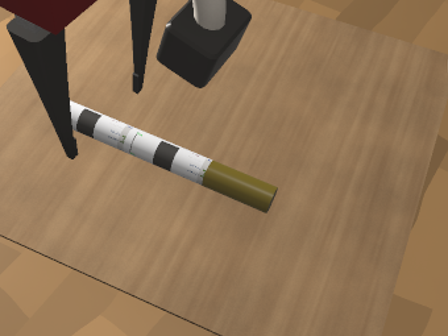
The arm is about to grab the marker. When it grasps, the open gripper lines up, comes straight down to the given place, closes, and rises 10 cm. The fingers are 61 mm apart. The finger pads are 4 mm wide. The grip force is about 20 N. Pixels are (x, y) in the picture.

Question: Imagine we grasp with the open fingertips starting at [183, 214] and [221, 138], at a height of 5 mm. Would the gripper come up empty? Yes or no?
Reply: No
